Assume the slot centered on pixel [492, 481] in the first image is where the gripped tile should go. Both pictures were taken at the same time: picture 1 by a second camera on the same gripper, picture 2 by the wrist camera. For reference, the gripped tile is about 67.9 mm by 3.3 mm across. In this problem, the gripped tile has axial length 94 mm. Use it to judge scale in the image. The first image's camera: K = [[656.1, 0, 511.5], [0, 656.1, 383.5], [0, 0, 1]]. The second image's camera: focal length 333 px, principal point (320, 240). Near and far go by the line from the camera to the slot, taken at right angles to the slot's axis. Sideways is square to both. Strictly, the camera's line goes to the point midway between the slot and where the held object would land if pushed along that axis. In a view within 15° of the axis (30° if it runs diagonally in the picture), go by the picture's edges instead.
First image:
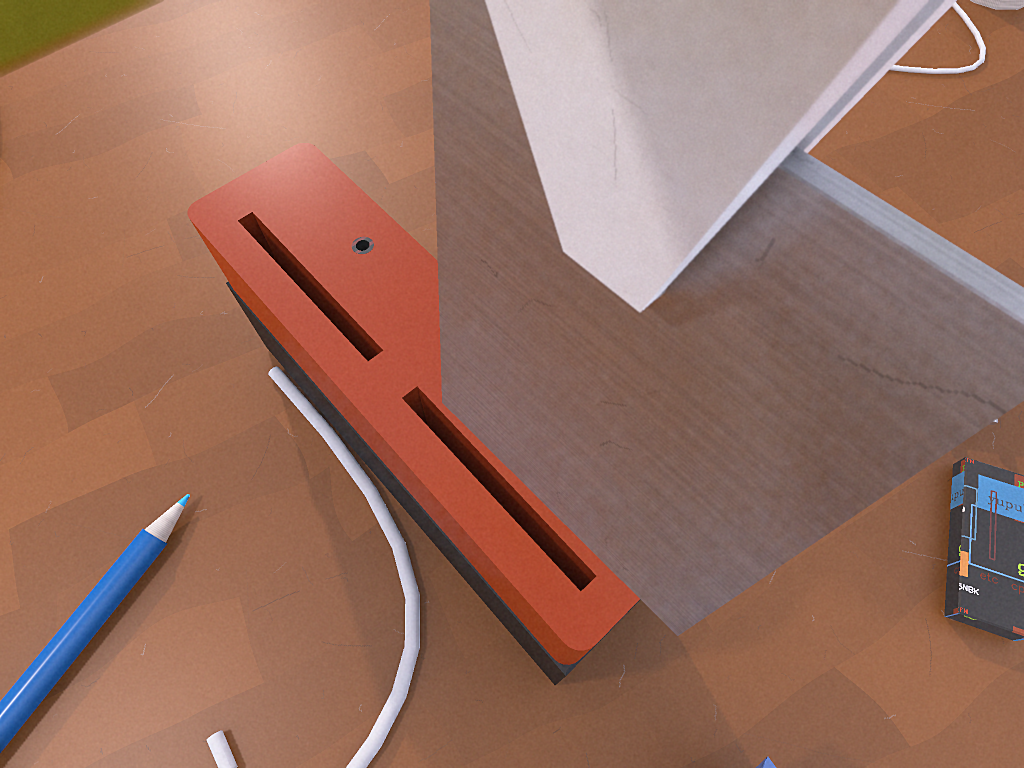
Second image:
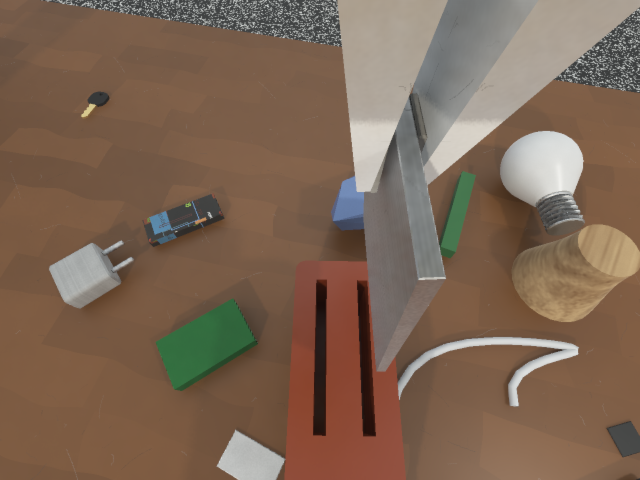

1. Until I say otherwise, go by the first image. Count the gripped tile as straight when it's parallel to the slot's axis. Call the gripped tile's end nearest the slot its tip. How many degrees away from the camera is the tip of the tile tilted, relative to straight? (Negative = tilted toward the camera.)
-4°
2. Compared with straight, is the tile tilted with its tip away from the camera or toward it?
It's tilted with its tip toward the camera.
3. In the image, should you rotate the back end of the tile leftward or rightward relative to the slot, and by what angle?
Leftward, 4°
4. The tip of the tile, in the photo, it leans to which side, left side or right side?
left
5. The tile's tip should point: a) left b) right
b
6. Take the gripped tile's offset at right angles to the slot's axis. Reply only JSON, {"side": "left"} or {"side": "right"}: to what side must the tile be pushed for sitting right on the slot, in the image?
{"side": "left"}
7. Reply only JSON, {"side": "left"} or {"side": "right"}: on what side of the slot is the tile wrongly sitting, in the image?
{"side": "right"}
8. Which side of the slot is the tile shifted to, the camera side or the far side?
The camera side, 14.9 mm.
